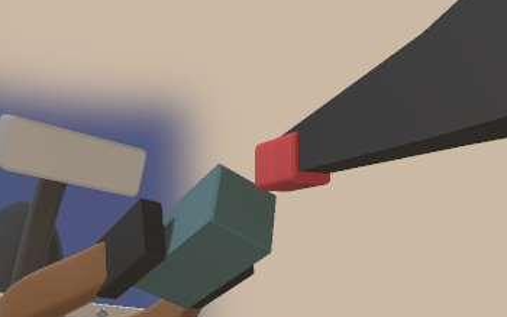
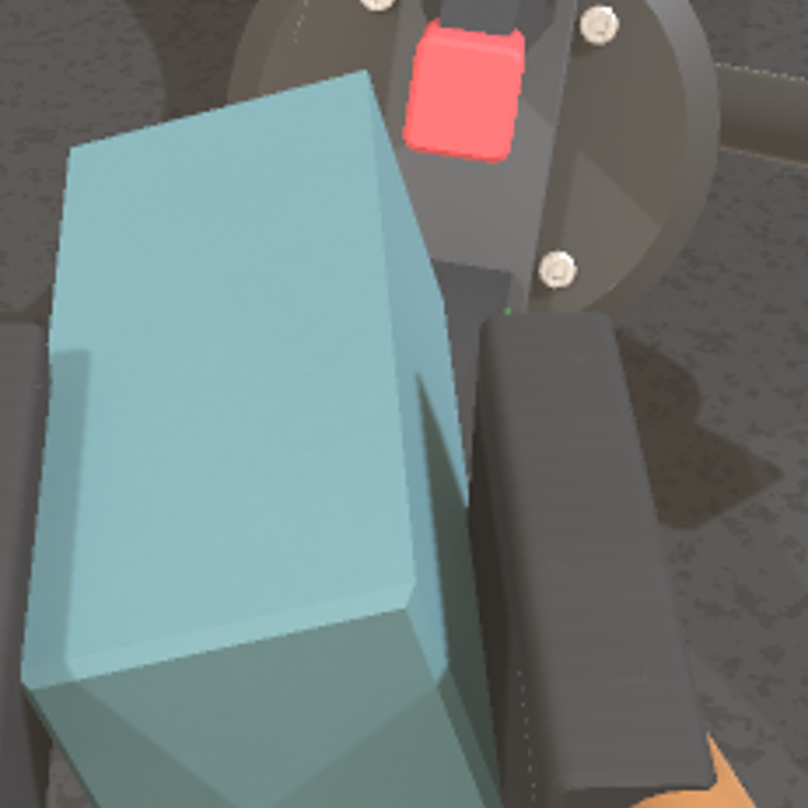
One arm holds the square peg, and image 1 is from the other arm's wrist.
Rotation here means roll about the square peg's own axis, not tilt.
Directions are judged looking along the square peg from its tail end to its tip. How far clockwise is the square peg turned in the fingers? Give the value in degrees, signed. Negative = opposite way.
-16
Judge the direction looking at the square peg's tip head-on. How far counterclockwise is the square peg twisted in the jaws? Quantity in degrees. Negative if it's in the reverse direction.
-16
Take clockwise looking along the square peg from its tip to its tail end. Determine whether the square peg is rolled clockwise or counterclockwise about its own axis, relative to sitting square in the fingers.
Clockwise
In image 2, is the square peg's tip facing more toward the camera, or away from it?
Away
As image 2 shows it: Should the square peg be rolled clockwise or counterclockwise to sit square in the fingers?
Clockwise
